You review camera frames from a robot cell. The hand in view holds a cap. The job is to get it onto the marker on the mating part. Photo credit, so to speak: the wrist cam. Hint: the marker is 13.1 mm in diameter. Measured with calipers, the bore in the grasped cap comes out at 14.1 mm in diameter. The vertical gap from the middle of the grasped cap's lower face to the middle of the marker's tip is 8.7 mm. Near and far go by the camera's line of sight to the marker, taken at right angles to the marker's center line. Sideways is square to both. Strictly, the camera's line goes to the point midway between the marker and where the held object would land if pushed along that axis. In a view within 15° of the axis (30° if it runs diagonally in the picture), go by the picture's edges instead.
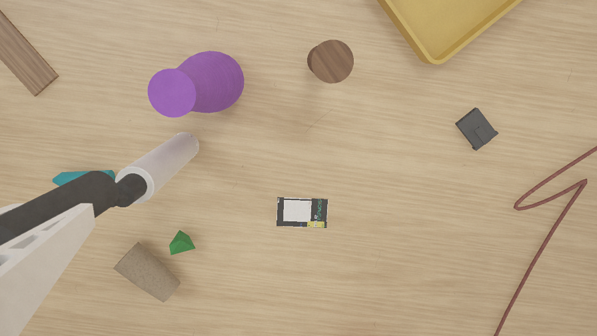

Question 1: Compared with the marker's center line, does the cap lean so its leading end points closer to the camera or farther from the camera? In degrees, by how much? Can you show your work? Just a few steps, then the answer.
If it were straight, the cap would be seen about 32° from end-on
It's seen about 37° from end-on
Its tail end leans 37 - 32 = 5° farther from the camera, so its leading end points closer to the camera
Final answer: 5 deg closer
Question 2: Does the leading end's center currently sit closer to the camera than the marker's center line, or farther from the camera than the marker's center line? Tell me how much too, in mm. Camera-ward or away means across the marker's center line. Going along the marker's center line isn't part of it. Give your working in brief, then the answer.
Leading end at (99, 189), marker at (111, 203)
Gap along the axis ≈ 8.7 mm
Pushed straight on, it lands at (109, 183)
Its miss has a component of 11.1 px closer to the camera
Scale that way ≈ 2.09 px/mm
Offset = 11.1 / 2.09 = 5.3 mm
Final answer: 5.3 mm closer
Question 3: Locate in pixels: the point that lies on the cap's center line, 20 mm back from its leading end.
(68, 207)
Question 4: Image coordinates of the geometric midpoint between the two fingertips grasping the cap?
(55, 214)
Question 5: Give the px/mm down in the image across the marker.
2.3
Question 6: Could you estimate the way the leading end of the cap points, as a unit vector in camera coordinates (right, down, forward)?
[0.10, -0.28, 0.95]
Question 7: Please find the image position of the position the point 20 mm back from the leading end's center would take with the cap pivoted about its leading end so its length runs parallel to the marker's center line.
(73, 207)
